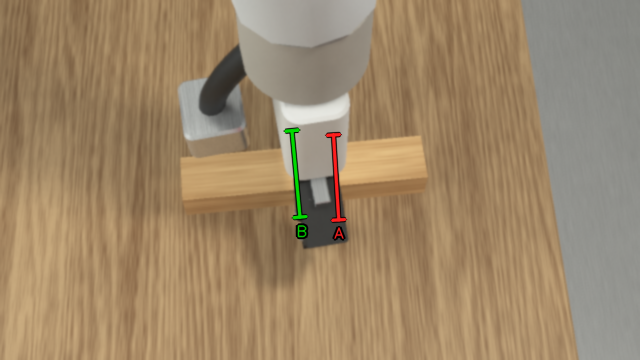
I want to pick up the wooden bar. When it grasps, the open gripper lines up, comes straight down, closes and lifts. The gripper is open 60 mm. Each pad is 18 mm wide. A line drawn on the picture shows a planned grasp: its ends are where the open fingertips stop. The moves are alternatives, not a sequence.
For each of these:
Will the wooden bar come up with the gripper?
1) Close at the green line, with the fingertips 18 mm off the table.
Yes.
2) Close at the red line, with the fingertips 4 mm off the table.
Yes.
